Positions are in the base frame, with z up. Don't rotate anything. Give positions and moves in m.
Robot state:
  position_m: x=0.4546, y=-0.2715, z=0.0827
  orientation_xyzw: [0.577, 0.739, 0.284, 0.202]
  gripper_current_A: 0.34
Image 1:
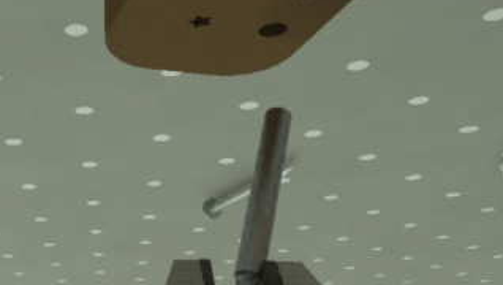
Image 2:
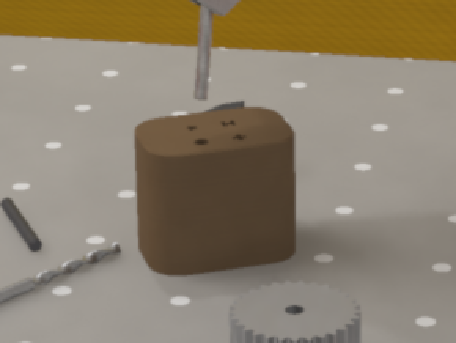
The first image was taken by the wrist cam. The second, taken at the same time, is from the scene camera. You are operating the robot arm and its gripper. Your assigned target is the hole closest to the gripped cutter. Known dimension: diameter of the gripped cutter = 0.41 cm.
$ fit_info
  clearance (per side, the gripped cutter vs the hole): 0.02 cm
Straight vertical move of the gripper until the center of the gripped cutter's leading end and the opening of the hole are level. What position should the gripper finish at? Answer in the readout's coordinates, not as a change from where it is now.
x=0.4546, y=-0.2715, z=0.0687
